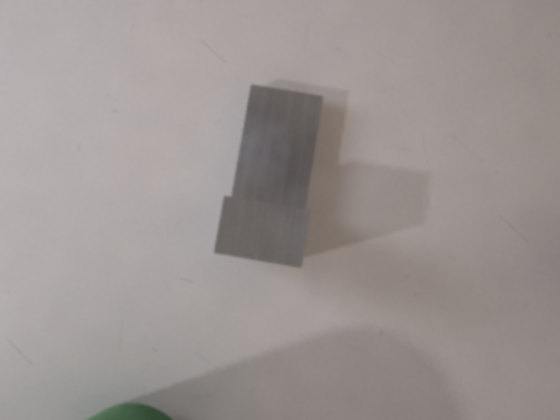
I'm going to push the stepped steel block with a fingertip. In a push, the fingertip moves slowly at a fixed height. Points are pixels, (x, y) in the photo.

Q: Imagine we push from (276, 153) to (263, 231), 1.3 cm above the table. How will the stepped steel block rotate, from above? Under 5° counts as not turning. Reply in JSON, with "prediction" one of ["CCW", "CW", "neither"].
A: {"prediction": "neither"}
